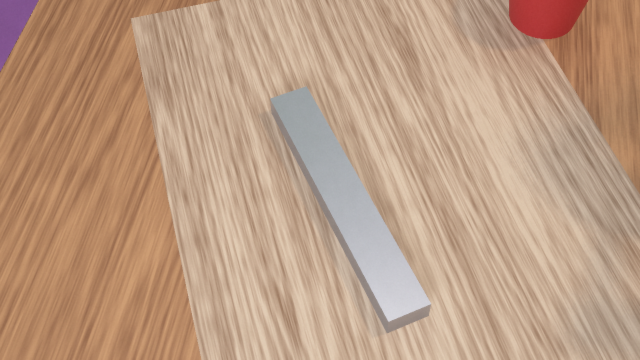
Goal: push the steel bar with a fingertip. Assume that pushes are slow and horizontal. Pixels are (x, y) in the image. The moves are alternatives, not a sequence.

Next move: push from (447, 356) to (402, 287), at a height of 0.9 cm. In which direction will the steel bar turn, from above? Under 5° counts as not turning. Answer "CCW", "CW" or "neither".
neither

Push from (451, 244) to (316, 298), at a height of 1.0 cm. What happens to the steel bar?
It slides, and turns clockwise by about 35° (seen from above).

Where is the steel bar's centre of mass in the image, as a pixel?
(343, 198)

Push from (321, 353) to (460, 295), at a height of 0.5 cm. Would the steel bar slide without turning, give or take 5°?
No.

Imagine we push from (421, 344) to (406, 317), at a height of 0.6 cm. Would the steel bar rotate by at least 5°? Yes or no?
No

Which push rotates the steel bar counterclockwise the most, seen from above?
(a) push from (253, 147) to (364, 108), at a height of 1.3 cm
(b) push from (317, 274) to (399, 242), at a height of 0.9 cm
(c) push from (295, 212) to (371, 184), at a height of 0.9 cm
(b)

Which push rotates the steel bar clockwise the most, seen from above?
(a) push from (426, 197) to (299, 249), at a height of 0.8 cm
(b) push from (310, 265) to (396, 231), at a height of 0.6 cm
(a)

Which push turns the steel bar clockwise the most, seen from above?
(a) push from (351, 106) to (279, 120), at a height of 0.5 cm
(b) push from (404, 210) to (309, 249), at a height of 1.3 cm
(b)
